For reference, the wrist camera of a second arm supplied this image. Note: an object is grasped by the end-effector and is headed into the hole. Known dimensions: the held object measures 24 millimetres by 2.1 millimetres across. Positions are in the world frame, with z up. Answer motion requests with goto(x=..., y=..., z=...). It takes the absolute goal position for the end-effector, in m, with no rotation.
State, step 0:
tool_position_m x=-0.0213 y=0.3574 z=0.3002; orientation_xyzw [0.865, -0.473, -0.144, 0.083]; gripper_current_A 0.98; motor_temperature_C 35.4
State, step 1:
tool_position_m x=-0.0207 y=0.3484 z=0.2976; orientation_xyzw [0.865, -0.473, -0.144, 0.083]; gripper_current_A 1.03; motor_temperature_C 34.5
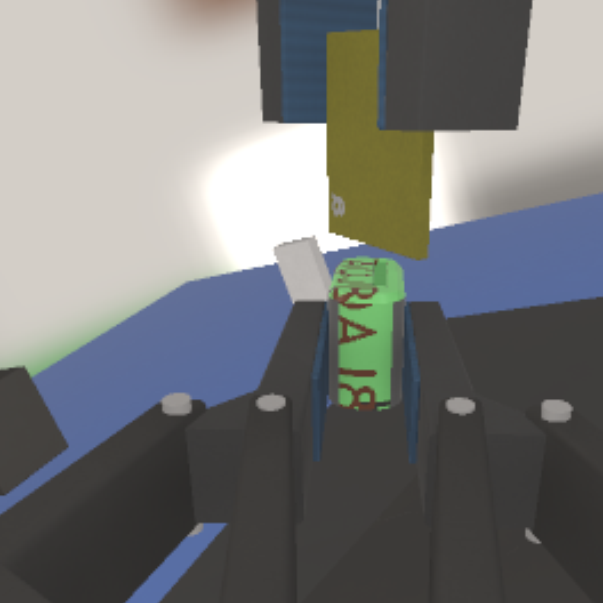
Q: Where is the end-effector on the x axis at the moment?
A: -0.0207
